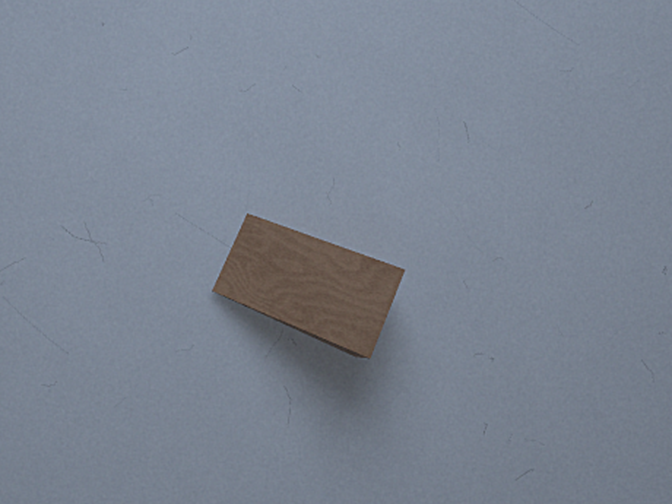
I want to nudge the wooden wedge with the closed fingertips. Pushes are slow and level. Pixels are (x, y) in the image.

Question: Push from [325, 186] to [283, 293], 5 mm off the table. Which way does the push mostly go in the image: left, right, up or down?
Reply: down

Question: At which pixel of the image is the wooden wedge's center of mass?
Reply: [323, 291]

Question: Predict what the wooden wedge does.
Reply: It slides, and turns counterclockwise by about 40° (seen from above).
